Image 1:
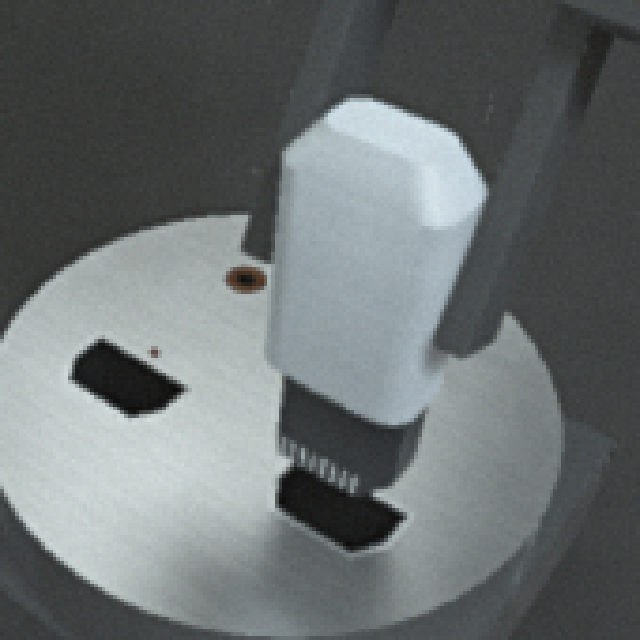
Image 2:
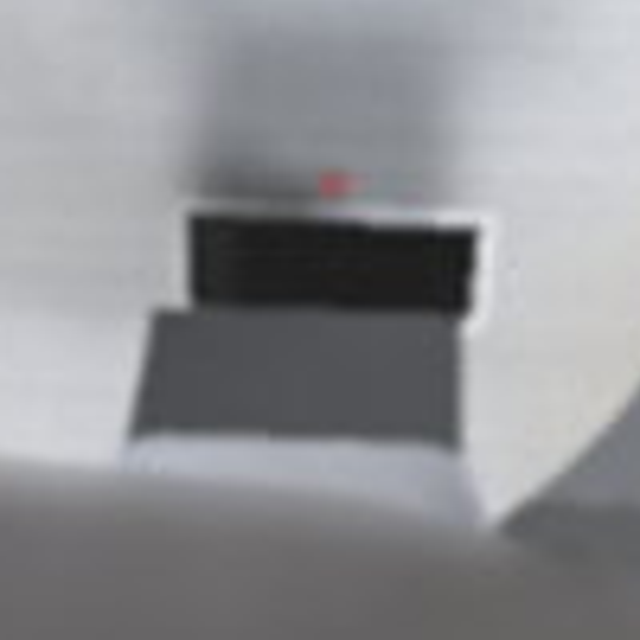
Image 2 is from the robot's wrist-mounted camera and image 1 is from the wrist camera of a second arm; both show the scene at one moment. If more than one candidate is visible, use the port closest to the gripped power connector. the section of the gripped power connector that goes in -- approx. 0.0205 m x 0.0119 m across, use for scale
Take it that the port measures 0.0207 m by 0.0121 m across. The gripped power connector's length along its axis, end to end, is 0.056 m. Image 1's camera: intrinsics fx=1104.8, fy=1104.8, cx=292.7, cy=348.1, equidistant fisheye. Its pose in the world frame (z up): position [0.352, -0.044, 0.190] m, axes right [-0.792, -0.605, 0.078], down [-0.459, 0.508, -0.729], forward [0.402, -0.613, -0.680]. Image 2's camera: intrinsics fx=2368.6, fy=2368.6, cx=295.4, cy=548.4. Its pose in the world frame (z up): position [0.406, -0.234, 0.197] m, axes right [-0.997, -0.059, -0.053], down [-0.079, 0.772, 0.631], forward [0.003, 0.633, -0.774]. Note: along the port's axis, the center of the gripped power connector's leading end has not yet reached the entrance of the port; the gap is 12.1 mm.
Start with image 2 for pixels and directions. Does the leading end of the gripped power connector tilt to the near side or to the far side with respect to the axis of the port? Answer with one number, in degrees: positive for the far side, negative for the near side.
2
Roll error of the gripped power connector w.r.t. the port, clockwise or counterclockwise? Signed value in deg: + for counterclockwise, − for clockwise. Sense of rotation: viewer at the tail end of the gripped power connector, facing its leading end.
1
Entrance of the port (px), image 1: [333, 507]
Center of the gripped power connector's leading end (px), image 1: [337, 452]
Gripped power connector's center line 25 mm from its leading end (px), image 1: [359, 325]
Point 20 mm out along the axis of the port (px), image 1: [348, 421]
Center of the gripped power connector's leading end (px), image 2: [307, 385]
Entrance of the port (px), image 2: [330, 290]
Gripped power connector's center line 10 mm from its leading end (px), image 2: [298, 470]
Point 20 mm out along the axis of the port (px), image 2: [318, 459]
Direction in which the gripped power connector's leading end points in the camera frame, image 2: [0.06, -0.60, 0.80]
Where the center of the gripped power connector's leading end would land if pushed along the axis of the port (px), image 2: [315, 286]
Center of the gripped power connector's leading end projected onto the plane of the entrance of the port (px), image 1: [329, 502]
